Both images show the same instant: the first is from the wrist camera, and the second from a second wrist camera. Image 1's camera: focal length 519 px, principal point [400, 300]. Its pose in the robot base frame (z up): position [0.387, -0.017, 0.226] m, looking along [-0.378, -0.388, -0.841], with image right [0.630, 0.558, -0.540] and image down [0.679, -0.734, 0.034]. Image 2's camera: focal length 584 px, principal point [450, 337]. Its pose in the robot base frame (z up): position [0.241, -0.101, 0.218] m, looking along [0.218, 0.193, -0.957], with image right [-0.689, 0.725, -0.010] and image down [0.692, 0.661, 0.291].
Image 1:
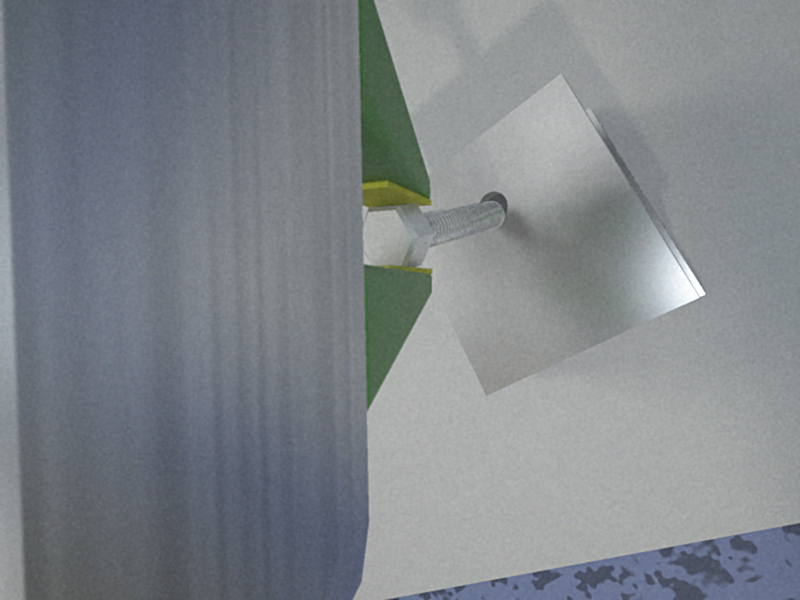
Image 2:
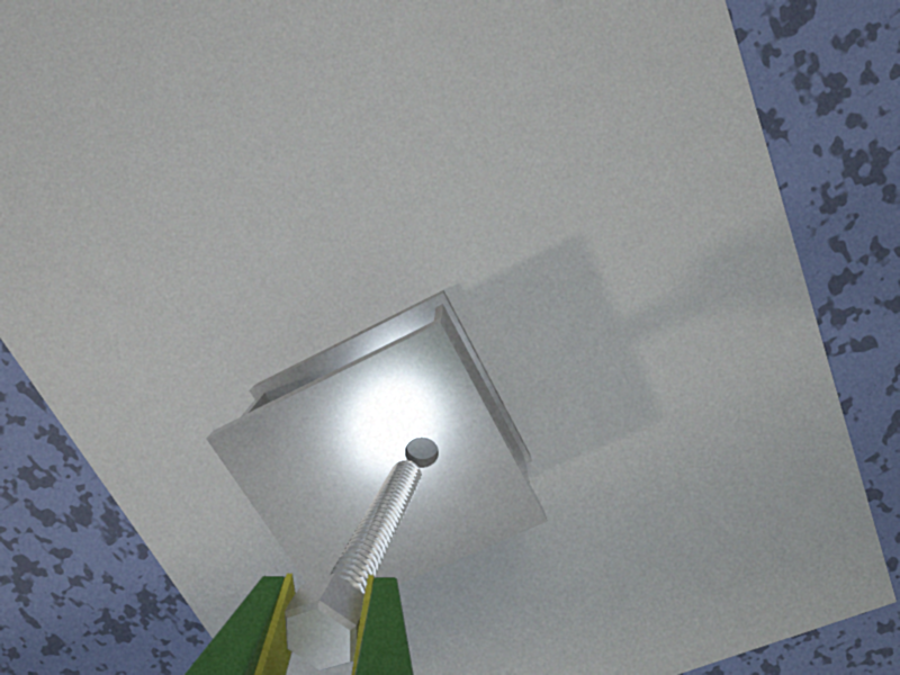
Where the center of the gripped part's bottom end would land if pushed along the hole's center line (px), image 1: [500, 217]
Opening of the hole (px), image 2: [421, 452]
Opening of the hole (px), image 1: [493, 206]
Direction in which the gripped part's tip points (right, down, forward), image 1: [0.53, -0.22, 0.82]
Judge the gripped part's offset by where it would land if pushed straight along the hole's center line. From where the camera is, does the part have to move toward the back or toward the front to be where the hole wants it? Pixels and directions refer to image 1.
back
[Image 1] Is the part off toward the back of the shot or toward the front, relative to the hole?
Toward the front
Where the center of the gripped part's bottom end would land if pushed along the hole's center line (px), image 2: [409, 460]
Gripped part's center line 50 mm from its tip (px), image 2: [349, 581]
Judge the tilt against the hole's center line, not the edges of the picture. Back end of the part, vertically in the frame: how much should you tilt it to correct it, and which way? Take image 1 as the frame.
10°, up
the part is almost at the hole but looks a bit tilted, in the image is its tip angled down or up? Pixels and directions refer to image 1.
its tip is angled up.
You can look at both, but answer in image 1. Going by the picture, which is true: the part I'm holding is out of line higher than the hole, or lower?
lower
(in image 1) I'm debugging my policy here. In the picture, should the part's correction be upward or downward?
Upward
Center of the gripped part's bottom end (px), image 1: [491, 215]
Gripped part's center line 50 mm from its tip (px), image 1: [420, 231]
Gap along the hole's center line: 8.3 mm
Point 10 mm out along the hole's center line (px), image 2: [419, 467]
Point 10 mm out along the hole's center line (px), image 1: [481, 203]
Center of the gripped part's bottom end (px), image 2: [407, 473]
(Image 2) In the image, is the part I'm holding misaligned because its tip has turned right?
Yes
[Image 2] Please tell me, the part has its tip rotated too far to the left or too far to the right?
Too far to the right.
